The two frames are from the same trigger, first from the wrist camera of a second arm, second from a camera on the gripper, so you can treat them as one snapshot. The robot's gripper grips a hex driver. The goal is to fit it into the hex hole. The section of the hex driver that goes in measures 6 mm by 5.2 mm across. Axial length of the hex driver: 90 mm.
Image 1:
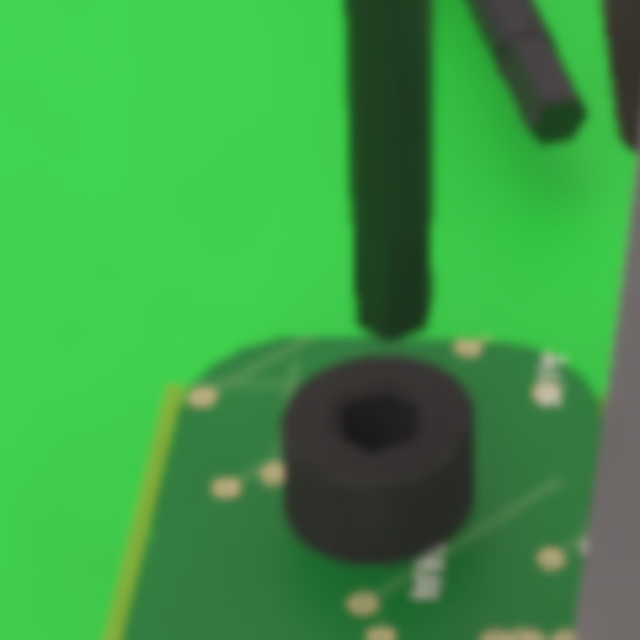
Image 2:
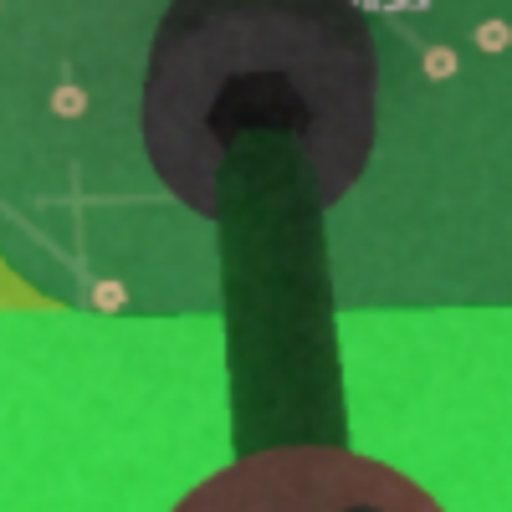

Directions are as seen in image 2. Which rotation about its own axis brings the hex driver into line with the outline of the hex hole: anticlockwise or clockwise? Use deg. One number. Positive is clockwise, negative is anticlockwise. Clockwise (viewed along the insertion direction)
-2
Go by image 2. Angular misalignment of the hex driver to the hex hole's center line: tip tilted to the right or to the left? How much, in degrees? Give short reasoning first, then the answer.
Tip at (265,170)
30 mm back along its center line: (287,401)
If it were straight, that would be at (243,405)
The difference has a component of 42.7 px to the right
At about 19.5 px/mm, that's 42.7 / 19.5 = 2.2 mm
Its rear end leans asin(2.2 / 30) = 4° that way, so its tip points to the left
=> left, 4°
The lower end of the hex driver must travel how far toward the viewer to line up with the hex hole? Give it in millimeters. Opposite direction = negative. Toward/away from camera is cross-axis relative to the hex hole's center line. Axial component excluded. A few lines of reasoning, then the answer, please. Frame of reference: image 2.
Image 2: tip at (265,170), hex hole at (258,123)
Image 1: tip at (394,316), hex hole at (378,414)
Let g be the gap along the axis, d the offset away from image 2's camera, and s the offset to the right in image 2
s ≈ 0.7 mm
In image 2 it looks 2.6 mm out along the axis: 0.39 g + 0.92 d = 2.6
In image 1 it looks 6.8 mm out along the axis: 0.74 g + 0.18 d - 0.65 s = 6.8
Solving: g = 10.2 mm, d = -1.5 mm
=> -1.5
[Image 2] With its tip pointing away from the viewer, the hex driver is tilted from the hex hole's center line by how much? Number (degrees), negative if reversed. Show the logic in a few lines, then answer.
Tip at (265,170)
30 mm back along its center line: (287,401)
If it were straight, that would be at (243,405)
The difference has a component of 8.2 px toward the viewer
At about 17.65 px/mm, that's 8.2 / 17.65 = 0.5 mm
Its rear end leans asin(0.5 / 30) = 1° that way, so its tip points away from the viewer
=> +1
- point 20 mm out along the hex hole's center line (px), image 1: (374,200)
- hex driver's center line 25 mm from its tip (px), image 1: (389,50)
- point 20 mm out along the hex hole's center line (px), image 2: (243,265)
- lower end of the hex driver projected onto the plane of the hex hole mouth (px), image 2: (272,101)
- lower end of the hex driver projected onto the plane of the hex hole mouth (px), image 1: (395,423)
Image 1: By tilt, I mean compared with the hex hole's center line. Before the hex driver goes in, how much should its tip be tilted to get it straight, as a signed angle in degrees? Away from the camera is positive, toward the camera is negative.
-4°
